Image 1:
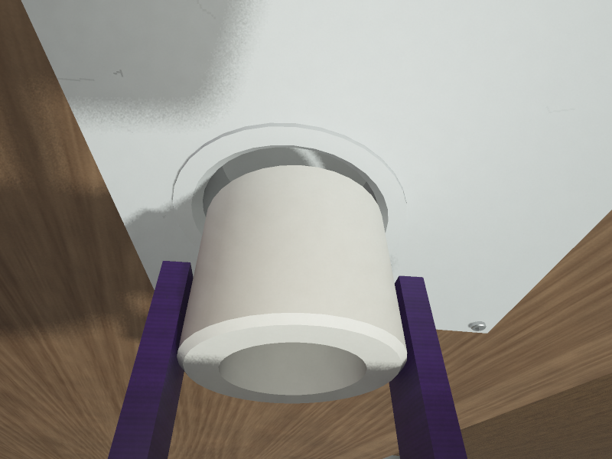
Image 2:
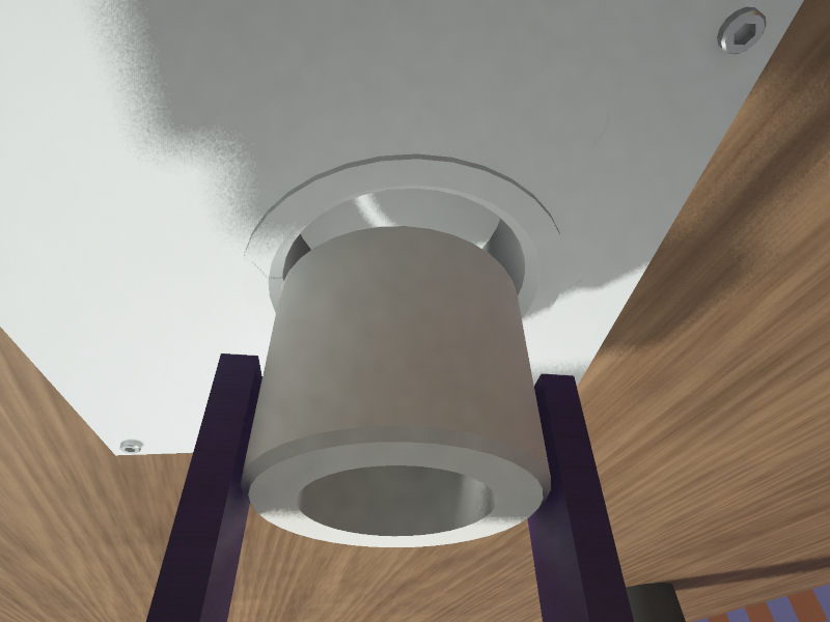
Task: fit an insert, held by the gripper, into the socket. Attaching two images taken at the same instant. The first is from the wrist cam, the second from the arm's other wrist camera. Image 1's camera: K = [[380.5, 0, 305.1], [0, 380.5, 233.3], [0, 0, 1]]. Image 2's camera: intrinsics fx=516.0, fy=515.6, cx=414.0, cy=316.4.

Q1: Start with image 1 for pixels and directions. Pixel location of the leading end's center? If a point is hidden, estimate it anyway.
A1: (294, 232)
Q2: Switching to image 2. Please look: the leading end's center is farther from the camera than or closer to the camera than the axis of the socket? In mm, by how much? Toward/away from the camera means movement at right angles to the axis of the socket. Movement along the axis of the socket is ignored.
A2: 1.1 mm farther
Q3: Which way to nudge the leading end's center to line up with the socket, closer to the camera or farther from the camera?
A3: Closer
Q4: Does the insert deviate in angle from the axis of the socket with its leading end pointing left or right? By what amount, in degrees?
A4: 3° right
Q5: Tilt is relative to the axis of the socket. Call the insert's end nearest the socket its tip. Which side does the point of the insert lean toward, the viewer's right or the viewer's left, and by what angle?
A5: The viewer's right, 3°
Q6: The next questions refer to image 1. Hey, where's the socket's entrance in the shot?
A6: (289, 224)
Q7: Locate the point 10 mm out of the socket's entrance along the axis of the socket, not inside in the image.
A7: (286, 260)
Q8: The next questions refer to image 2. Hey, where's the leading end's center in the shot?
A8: (399, 316)
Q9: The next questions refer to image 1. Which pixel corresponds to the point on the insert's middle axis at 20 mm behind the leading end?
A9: (293, 315)
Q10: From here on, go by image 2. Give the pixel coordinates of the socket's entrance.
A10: (406, 295)
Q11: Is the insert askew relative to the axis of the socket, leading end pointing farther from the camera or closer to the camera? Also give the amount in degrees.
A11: 0°
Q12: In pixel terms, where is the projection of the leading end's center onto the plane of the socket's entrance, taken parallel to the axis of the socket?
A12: (398, 301)
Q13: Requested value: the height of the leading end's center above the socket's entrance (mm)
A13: 3.3
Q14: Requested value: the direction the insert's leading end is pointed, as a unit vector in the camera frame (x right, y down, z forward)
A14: [-0.01, -0.77, 0.63]
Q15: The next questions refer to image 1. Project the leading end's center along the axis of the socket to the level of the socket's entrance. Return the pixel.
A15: (295, 221)
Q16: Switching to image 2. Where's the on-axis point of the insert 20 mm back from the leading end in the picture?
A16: (397, 429)
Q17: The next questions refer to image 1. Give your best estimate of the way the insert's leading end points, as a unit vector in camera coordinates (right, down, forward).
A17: [-0.01, -0.77, 0.63]
